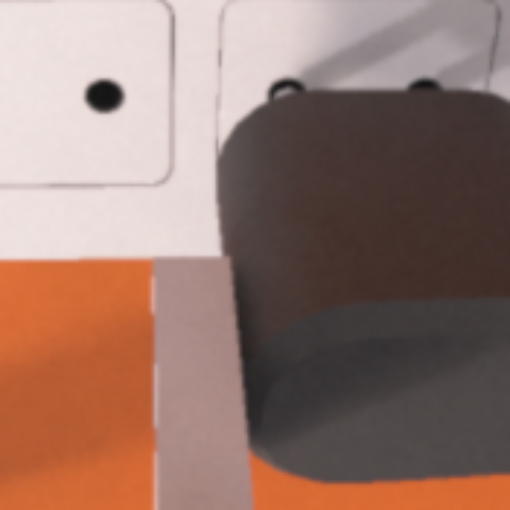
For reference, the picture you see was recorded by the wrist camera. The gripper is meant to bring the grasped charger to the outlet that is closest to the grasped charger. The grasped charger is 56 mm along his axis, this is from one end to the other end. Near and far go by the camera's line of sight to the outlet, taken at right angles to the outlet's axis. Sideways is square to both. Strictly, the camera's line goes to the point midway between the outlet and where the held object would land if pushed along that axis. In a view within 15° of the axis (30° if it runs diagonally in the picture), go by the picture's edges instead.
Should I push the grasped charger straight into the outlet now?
Yes. It's lined up and straight, so slide it straight in.
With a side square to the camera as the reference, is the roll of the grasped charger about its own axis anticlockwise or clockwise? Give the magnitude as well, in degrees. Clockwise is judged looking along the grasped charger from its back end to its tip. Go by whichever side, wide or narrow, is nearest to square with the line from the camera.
clockwise, 20.3 deg
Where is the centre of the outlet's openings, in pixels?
[355, 94]
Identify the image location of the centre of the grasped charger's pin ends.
[357, 100]
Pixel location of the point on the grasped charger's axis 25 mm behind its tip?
[392, 214]
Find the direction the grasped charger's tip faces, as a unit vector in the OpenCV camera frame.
[-0.01, -0.57, 0.82]
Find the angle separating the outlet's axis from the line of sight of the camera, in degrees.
33.2 deg
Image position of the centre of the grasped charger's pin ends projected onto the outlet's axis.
[357, 101]
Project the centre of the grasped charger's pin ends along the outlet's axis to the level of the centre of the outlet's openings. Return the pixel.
[355, 94]
